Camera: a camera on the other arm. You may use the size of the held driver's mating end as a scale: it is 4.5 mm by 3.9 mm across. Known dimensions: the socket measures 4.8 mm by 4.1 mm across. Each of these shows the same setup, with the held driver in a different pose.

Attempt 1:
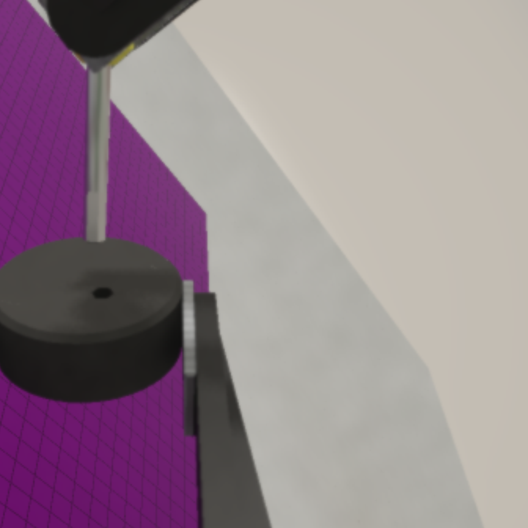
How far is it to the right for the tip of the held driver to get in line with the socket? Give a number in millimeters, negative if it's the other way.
1
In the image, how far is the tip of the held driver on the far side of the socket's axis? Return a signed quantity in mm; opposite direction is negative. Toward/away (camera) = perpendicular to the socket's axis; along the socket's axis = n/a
1
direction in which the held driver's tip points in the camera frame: [-0.06, 0.93, 0.35]

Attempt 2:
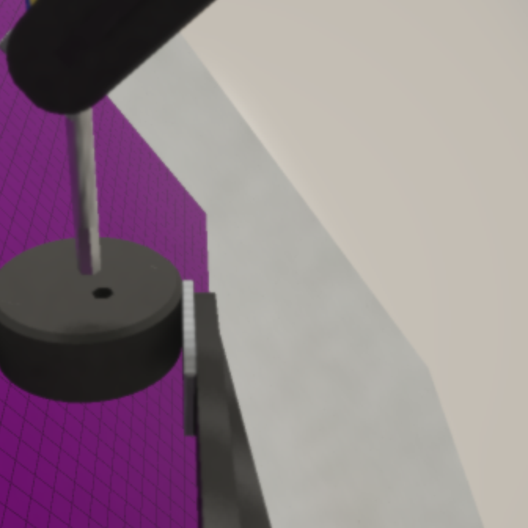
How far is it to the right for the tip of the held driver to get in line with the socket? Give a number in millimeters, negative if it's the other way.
2
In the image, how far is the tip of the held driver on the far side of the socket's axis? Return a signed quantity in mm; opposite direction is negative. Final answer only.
-9
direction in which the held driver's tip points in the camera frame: [0.00, 0.82, 0.57]

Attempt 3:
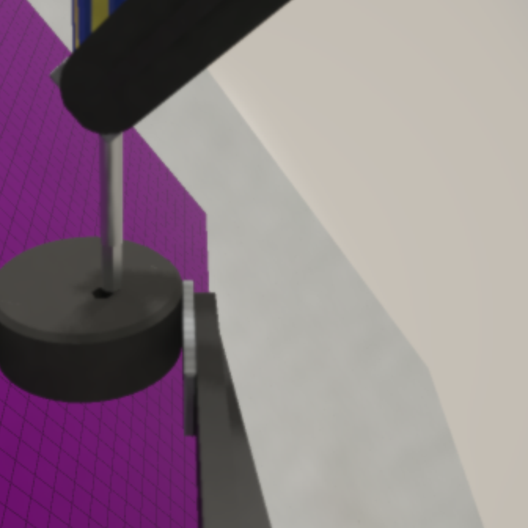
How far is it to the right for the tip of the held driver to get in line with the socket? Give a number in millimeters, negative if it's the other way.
-2
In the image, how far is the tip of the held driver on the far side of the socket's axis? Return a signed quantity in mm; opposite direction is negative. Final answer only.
1
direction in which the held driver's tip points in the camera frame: [-0.03, 0.89, 0.45]

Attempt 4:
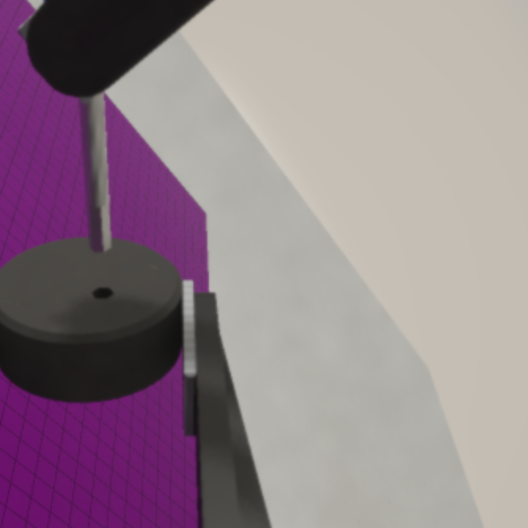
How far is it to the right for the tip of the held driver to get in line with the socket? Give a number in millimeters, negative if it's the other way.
0
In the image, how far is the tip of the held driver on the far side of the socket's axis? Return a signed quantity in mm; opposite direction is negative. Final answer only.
0
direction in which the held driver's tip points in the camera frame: [0.00, 0.82, 0.57]

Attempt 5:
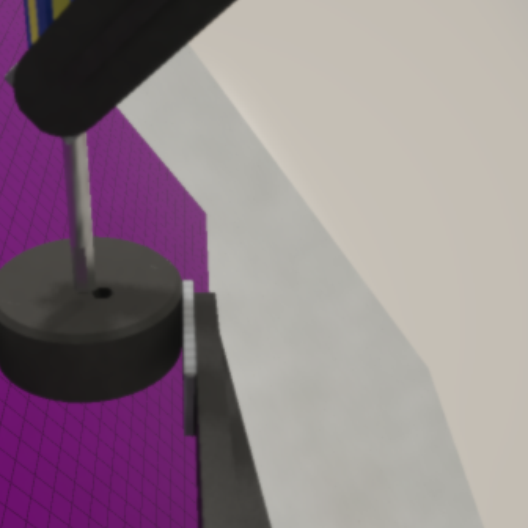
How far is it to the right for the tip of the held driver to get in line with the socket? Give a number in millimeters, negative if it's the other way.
4
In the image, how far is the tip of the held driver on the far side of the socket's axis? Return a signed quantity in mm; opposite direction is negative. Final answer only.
-1
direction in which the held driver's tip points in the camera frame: [0.01, 0.88, 0.48]

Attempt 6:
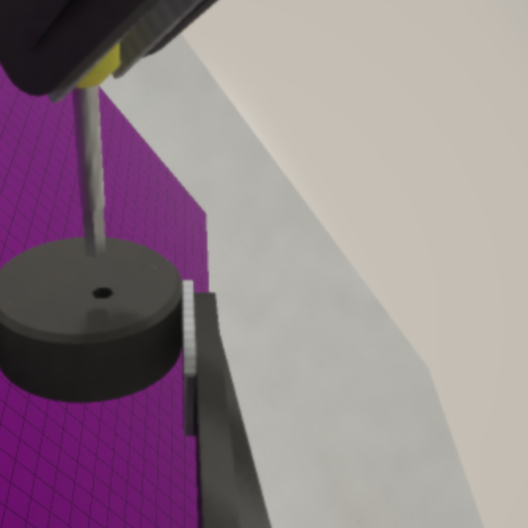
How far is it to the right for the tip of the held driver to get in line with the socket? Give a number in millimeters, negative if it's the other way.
1
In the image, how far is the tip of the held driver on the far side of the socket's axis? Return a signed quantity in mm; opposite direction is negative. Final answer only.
-4
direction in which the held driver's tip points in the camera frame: [0.00, 0.82, 0.58]

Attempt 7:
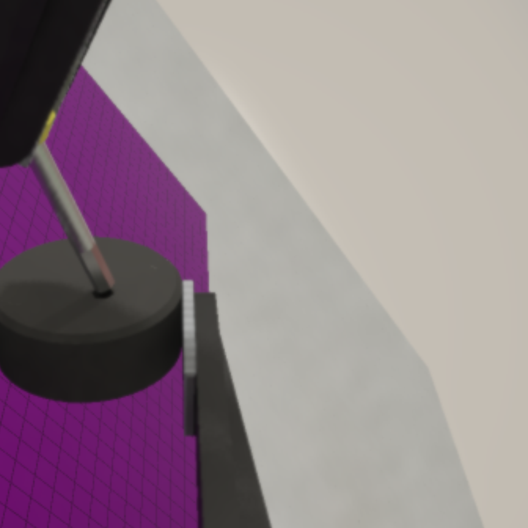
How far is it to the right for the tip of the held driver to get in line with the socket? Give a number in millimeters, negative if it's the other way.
-1
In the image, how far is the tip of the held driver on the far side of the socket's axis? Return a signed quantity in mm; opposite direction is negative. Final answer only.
1
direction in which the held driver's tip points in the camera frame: [0.36, 0.77, 0.52]

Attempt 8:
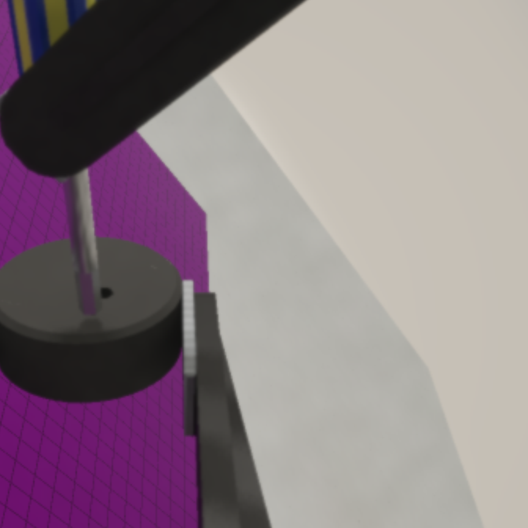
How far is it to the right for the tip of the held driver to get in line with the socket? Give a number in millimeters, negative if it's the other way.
3
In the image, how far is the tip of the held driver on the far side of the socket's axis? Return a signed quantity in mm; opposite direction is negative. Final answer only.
-10
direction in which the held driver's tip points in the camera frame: [0.03, 0.78, 0.63]
